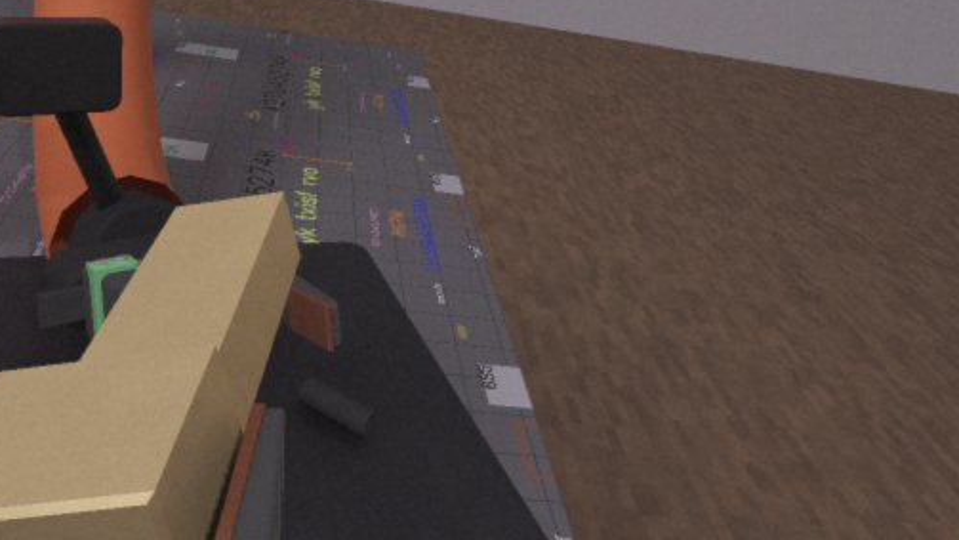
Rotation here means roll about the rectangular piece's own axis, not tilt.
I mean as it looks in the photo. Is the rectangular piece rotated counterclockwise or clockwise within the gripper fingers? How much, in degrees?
counterclockwise, 13.4°
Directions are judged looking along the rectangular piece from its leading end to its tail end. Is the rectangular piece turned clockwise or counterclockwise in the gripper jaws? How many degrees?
clockwise, 13.4°
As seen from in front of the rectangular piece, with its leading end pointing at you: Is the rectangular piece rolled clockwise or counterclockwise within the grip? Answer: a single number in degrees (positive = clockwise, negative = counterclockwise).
13.4
